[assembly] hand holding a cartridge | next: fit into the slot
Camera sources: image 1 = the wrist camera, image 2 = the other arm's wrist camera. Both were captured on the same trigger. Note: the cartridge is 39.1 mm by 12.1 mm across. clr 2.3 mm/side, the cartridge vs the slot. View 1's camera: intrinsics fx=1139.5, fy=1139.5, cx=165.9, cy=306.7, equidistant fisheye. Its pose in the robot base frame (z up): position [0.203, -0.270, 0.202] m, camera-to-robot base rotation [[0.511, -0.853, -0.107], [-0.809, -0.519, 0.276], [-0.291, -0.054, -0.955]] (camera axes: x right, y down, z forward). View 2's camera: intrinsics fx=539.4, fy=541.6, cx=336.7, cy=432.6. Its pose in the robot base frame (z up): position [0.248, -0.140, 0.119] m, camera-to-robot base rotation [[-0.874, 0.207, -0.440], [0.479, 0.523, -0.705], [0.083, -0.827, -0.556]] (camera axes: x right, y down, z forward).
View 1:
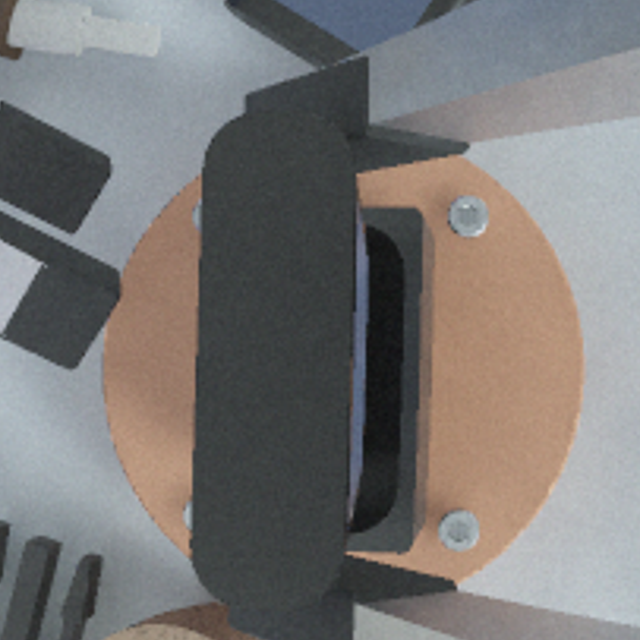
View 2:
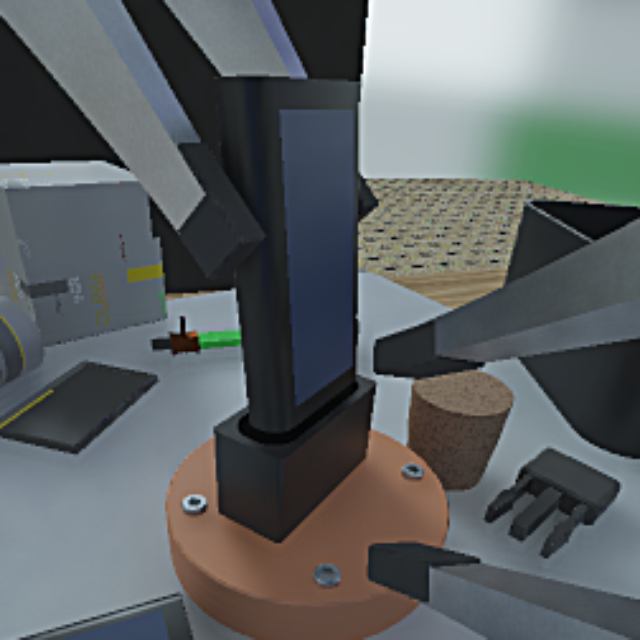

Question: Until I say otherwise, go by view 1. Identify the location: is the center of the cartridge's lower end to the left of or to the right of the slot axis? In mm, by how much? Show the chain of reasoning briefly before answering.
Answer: Leading end at (321, 364), slot at (343, 378)
Gap along the axis ≈ 3.6 mm
Pushed straight in, it lands at (325, 364)
Its miss has a component of 17.1 px left
Scale that way ≈ 7.04 px/mm
Offset = 17.1 / 7.04 = 2.4 mm
So: Left, 2.4 mm
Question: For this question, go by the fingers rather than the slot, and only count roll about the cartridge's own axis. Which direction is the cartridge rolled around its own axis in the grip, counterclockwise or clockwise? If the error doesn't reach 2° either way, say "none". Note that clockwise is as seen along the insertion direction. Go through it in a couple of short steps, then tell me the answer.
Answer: Across its leading end, its midline runs from (316, 506) to (325, 222)
Square in the fingers, that would run from (316, 506) to (325, 222)
So it's rolled about 0°
So: none
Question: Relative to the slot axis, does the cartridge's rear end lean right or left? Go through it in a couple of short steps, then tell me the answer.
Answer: Leading end at (321, 364)
50 mm back along its center line: (293, 362)
If it were straight, that would be at (237, 361)
The difference has a component of 54.9 px right
At about 10.39 px/mm, that's 54.9 / 10.39 = 5.3 mm
Its rear end leans asin(5.3 / 50) = 6° that way, so its leading end points left
So: Right
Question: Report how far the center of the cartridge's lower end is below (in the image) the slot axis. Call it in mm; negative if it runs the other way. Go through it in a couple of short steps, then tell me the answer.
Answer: Leading end at (321, 364), slot at (343, 378)
Gap along the axis ≈ 3.6 mm
Pushed straight in, it lands at (325, 364)
Its miss has a component of 14.2 px toward the top of the picture
Scale that way ≈ 7.14 px/mm
Offset = 14.2 / 7.14 = 2.0 mm
So: -2.0
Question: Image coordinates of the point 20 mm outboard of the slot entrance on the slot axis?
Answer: (320, 379)
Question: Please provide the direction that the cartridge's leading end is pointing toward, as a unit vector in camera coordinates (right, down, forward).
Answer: [0.19, 0.05, 0.98]
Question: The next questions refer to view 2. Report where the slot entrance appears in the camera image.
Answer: (302, 403)
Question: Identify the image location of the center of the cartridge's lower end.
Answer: (307, 397)
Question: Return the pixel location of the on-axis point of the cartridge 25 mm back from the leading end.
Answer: (303, 303)
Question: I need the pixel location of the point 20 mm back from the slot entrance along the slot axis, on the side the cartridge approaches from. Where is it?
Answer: (306, 334)
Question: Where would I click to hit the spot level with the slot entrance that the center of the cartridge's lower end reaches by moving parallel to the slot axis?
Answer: (306, 409)
